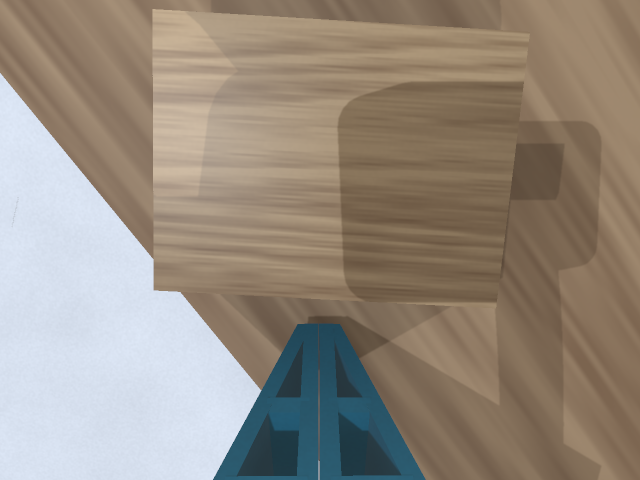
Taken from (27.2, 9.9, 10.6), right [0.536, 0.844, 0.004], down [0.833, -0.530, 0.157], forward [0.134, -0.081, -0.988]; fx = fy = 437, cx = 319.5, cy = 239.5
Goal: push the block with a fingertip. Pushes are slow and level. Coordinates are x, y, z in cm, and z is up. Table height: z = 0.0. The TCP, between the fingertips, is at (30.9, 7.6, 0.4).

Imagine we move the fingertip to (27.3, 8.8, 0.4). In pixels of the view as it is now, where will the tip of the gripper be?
(280, 200)

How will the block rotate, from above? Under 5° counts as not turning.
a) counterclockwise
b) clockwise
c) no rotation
b

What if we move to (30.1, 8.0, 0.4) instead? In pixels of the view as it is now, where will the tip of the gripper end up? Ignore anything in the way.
(314, 317)

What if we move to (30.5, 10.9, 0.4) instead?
(427, 267)

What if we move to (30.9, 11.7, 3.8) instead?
(533, 305)
